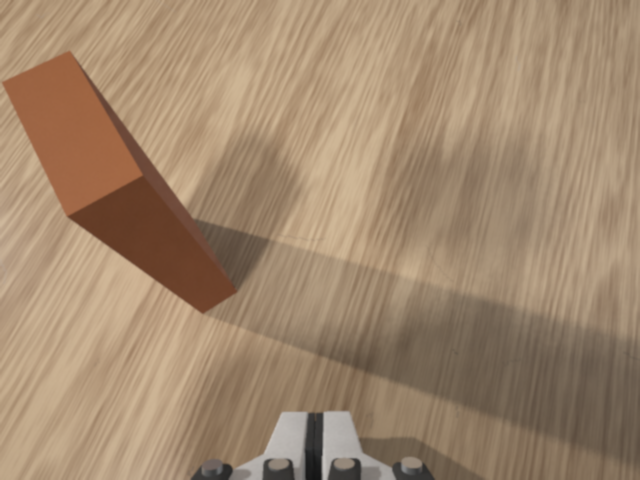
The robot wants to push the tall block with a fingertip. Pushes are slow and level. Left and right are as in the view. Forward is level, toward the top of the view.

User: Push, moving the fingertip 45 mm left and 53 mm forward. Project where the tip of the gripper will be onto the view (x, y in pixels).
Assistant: [191, 282]

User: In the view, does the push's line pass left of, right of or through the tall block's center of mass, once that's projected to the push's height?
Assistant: Left of it

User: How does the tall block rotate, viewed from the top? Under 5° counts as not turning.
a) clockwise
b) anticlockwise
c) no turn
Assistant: a

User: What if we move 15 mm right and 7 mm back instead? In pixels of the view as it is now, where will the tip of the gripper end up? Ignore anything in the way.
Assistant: [367, 472]
